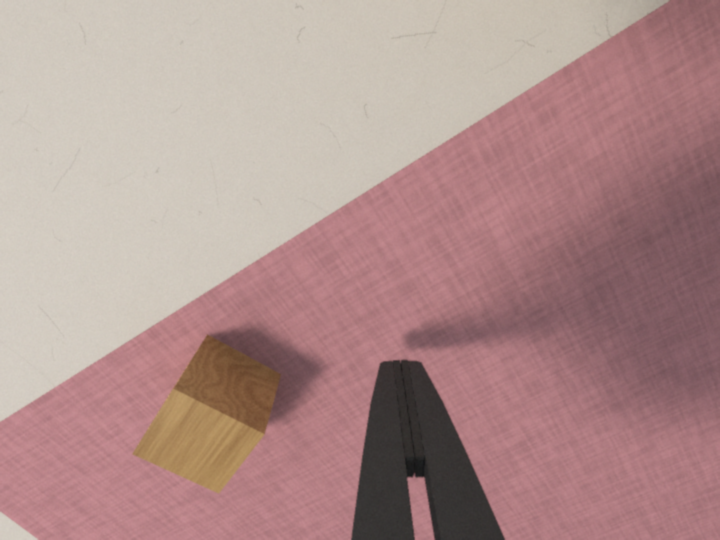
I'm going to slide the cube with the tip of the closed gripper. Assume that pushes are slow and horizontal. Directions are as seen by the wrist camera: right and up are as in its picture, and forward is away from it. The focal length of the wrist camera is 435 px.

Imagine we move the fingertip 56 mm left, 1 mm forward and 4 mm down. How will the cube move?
It slides, and turns counterclockwise by about 30° (seen from above).
